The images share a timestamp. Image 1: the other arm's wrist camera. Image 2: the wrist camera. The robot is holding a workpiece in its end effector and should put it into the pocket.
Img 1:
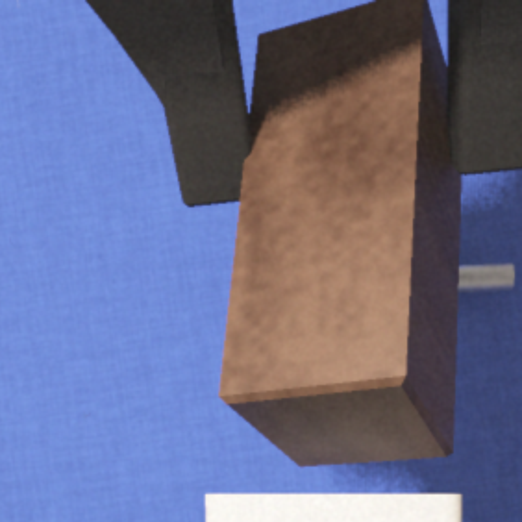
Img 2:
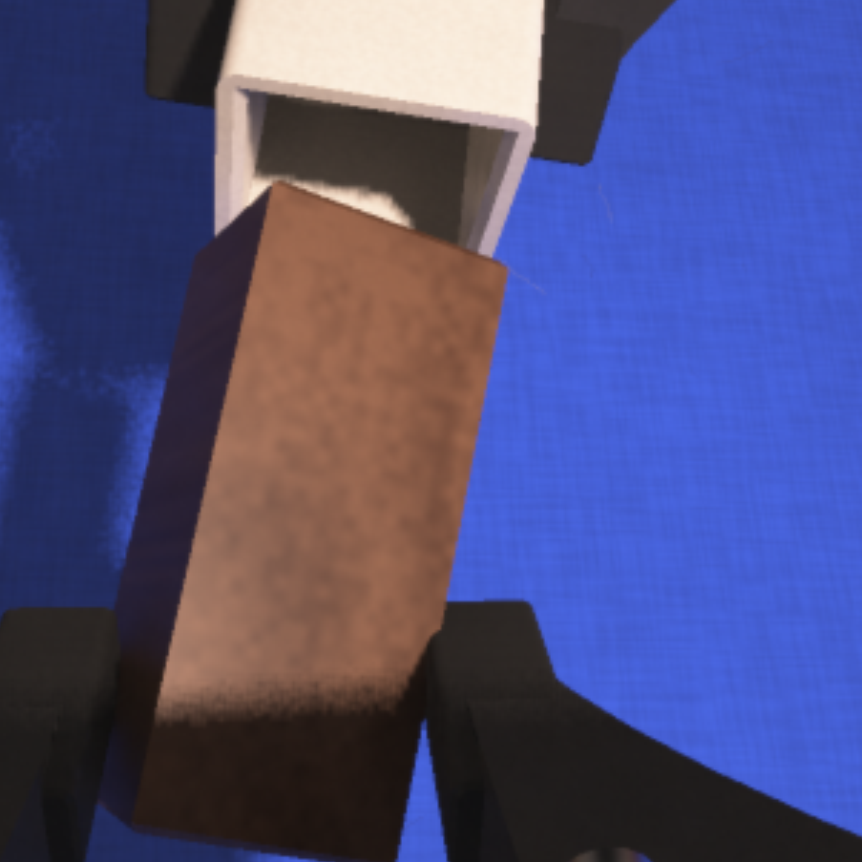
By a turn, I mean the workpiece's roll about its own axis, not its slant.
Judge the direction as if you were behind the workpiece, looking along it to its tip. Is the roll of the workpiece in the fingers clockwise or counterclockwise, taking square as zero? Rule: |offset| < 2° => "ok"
Clockwise
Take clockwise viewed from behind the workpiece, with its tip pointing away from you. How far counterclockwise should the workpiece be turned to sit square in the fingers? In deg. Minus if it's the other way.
22
